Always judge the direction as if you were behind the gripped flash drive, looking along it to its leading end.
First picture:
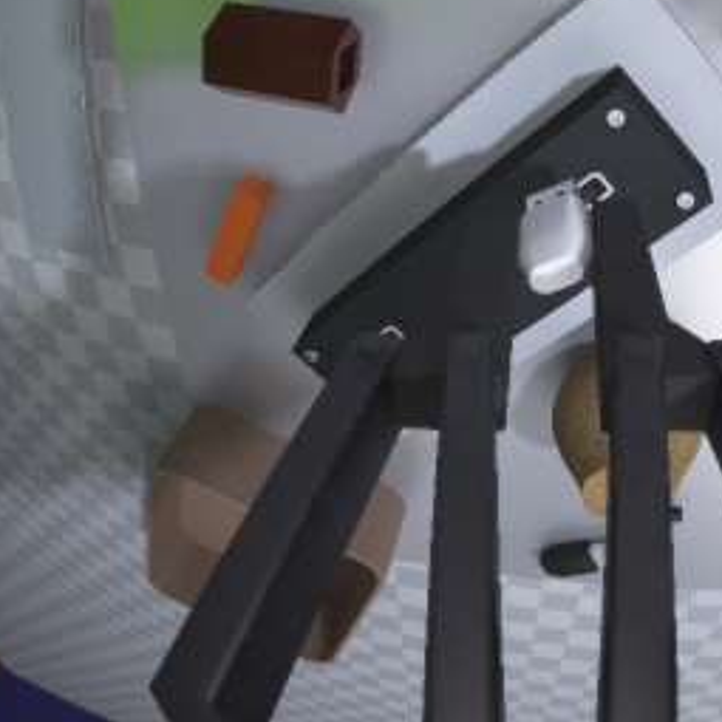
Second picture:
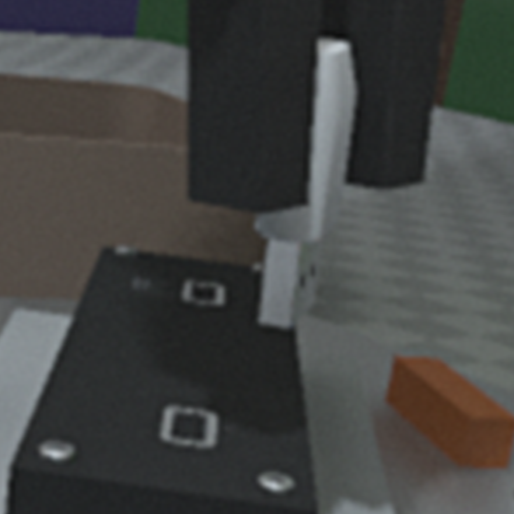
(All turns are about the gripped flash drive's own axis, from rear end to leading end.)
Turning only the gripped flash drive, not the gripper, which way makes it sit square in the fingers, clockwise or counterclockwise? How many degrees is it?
Clockwise, 24.5°
